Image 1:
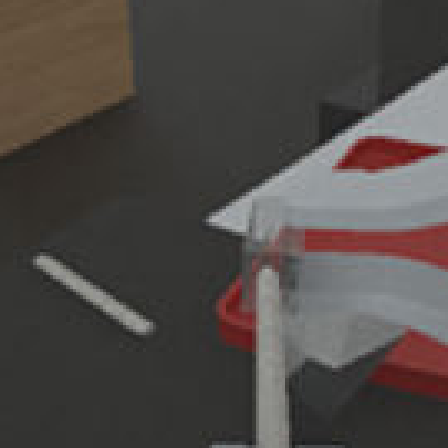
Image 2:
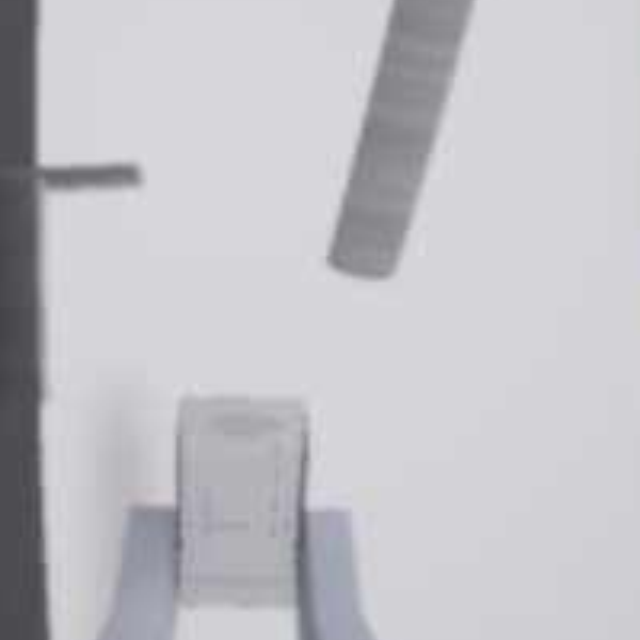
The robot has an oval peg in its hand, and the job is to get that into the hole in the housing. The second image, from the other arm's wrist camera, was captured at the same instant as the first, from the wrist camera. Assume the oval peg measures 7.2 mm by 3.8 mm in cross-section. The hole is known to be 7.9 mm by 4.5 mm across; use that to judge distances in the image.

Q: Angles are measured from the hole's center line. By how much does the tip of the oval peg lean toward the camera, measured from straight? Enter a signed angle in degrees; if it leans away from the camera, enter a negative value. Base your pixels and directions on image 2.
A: -4°
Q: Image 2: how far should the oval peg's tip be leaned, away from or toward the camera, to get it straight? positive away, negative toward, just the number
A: -4°
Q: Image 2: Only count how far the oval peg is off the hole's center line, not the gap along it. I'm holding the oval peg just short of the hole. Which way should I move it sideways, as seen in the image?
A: Left.
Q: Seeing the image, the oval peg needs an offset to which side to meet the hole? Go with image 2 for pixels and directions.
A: The left
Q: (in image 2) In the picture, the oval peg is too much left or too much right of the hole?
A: Too much right
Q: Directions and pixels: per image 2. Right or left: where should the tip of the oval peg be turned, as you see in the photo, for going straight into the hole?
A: right
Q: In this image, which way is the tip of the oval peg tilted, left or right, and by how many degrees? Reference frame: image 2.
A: Left, 10 degrees
